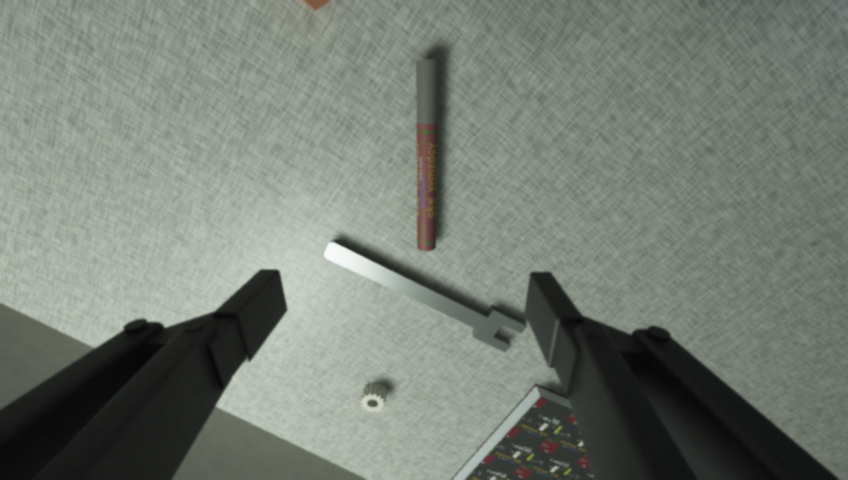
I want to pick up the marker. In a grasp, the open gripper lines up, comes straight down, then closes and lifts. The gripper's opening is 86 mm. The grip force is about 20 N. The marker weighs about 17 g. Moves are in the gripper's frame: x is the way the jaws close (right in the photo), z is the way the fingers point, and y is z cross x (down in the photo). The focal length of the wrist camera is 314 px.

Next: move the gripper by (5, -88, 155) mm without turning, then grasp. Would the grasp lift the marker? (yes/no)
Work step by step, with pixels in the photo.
Open fingertips: (366, 67) and (488, 65)
Their height above the table: 4 mm
Way in: clear.
The fingers overlap it by 13 mm from their tips.
Width at the pads: 15 mm
Once gripped, the pads press on it head-on.
Weight: about 17 g
Center of mass: (427, 164), 66 mm horizontally from the middle of where it's gripped
The pads can hold that.
Answer: yes

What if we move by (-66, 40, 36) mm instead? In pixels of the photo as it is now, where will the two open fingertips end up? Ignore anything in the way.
(202, 318) and (367, 320)
